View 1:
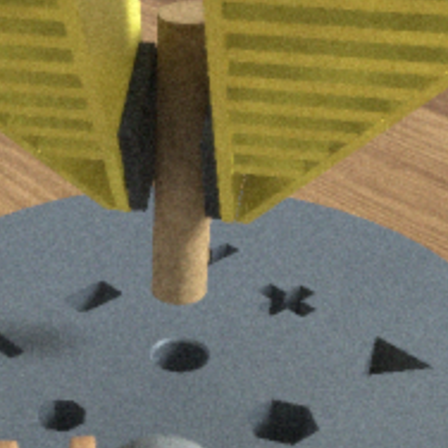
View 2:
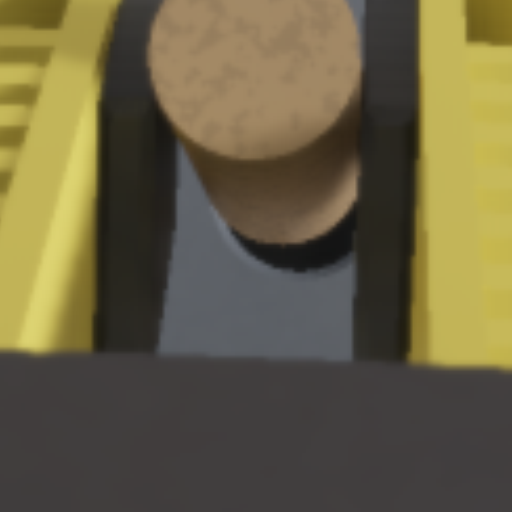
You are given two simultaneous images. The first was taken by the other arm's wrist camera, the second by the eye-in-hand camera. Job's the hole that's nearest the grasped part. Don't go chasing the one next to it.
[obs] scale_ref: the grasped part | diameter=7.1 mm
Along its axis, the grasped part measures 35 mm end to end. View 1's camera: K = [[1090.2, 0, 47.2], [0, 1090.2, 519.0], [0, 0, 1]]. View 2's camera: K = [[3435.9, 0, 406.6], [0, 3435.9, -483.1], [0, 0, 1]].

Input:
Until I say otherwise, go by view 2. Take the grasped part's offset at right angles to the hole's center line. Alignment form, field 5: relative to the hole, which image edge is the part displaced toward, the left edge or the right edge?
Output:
Left edge

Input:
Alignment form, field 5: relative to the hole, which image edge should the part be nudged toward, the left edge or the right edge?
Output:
Right edge
